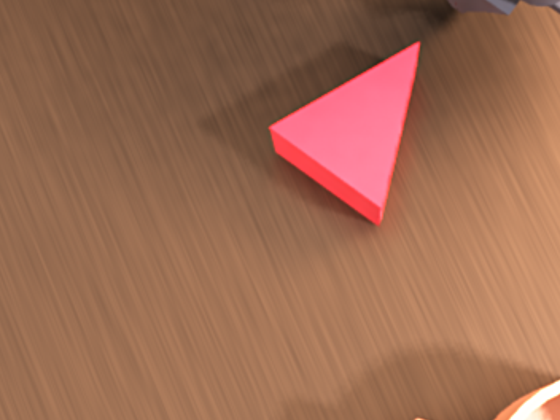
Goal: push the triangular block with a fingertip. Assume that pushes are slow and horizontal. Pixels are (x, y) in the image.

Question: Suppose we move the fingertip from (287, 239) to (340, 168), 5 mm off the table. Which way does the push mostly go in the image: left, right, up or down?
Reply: up

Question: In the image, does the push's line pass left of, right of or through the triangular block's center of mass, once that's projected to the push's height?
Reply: Through it

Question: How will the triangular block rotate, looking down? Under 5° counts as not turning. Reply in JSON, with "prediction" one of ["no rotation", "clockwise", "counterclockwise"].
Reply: {"prediction": "no rotation"}
